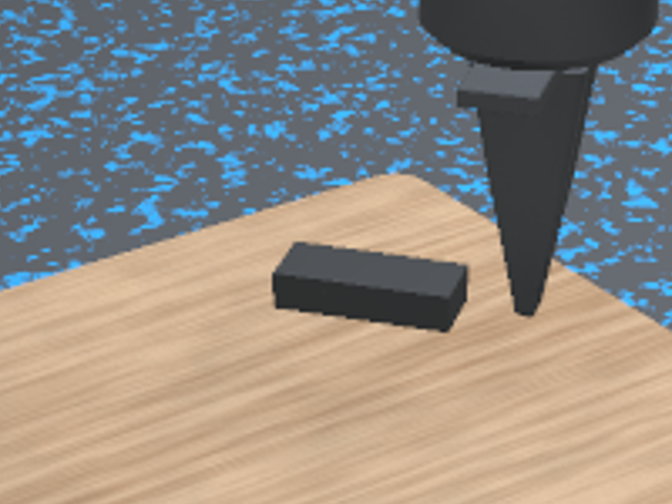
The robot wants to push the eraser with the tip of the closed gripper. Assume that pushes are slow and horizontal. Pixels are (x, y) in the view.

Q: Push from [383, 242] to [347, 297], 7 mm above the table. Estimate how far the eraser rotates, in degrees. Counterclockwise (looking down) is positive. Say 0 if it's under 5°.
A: 29
